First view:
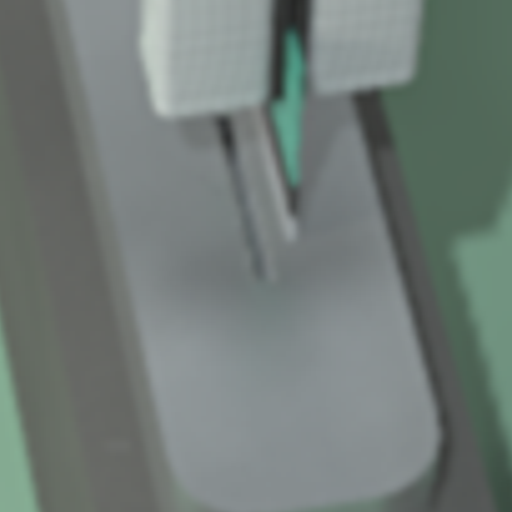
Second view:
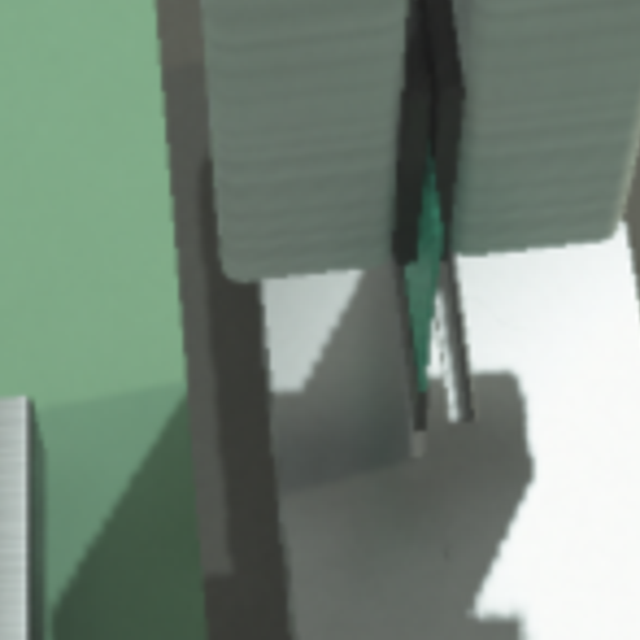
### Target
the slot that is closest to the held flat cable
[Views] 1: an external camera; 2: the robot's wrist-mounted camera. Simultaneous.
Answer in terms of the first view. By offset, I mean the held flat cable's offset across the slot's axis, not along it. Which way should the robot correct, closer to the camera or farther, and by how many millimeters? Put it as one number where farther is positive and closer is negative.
-4.2 mm
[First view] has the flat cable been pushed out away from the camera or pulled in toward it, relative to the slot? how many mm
pushed out away from the camera, 4.2 mm
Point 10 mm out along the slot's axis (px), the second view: x=455, y=223
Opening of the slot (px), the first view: x=242, y=194
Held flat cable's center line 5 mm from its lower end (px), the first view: x=272, y=134
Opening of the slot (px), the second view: x=447, y=297
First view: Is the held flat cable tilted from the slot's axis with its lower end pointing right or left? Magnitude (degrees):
0°
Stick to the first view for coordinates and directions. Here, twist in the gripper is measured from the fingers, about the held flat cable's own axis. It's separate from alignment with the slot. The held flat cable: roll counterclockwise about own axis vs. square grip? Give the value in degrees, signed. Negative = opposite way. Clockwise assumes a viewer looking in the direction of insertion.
0
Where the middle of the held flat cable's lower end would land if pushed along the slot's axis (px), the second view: x=402, y=341
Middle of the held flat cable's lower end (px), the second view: x=402, y=340
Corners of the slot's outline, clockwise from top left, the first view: x=215, y=115, x=230, y=113, x=271, y=275, x=255, y=278
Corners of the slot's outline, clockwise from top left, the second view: x=420, y=183, x=442, y=181, x=475, y=417, x=452, y=419
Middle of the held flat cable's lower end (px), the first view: x=271, y=162
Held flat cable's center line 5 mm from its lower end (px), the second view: x=405, y=305
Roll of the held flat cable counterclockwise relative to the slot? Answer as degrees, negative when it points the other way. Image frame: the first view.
0
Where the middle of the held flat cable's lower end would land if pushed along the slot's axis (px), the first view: x=271, y=163
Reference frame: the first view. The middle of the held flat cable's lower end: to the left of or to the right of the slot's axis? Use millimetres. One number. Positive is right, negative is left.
2.8
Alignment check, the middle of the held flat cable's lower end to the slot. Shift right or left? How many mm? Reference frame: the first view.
Left, 2.8 mm
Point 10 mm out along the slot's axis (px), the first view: x=245, y=139
